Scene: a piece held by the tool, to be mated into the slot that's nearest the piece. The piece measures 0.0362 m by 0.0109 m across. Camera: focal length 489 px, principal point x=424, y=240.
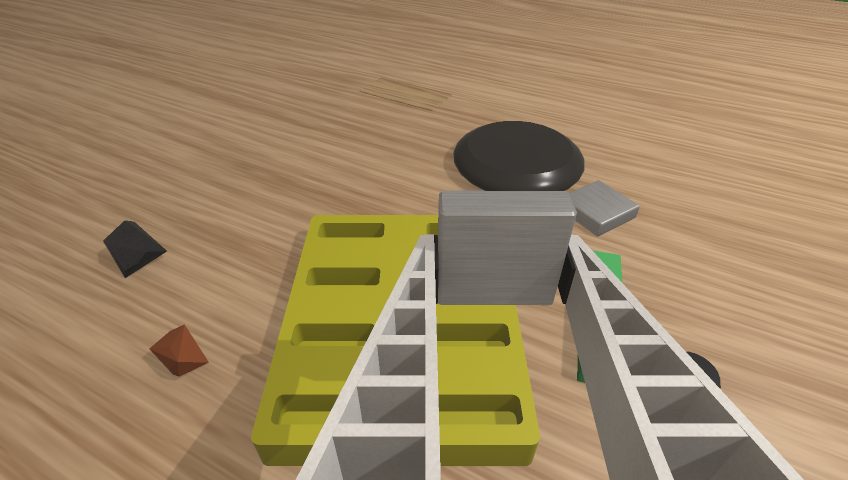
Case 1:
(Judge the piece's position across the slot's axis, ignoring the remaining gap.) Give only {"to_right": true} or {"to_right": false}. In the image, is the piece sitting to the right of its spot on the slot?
{"to_right": true}

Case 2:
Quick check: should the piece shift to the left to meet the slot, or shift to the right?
It should shift to the left.
